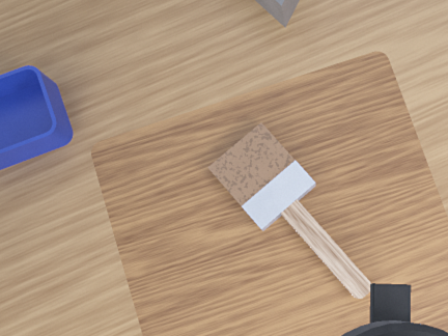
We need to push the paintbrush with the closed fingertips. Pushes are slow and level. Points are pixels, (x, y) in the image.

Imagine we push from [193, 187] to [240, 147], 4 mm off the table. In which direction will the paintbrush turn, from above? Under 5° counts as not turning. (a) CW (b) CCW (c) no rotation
a
